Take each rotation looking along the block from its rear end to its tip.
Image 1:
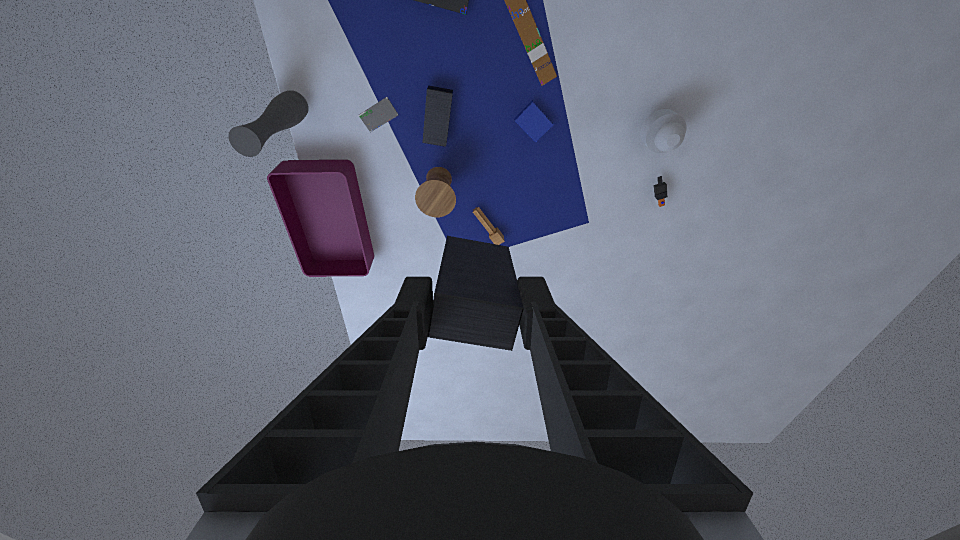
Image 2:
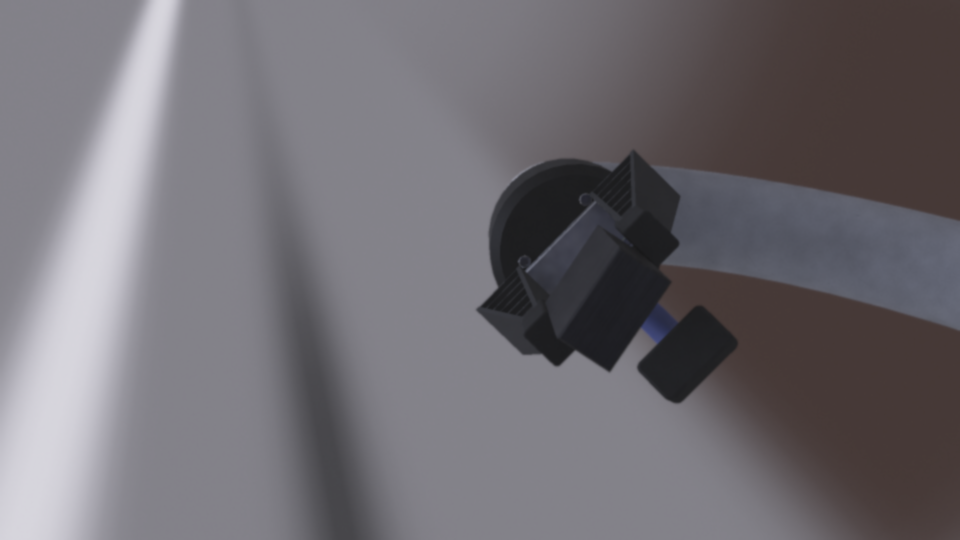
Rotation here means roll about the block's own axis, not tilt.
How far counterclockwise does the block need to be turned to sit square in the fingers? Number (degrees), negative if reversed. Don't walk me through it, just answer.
10.7
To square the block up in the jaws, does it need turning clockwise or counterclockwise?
counterclockwise
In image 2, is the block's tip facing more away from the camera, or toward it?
toward
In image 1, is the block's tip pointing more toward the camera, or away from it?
away
